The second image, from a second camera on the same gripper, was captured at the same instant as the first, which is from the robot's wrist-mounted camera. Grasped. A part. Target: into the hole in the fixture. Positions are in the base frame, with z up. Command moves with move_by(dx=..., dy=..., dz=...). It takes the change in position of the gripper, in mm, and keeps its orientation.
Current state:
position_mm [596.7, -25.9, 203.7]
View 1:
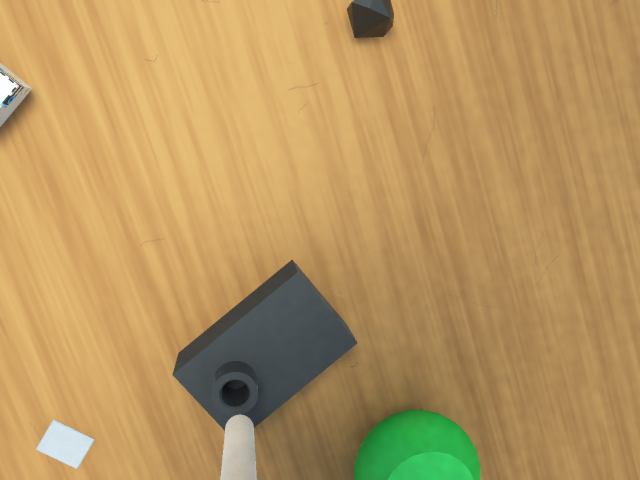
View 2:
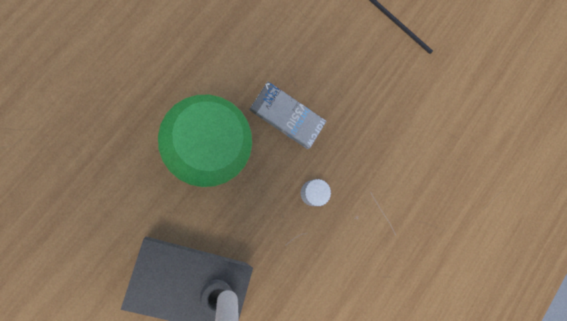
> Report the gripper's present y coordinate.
-25.9
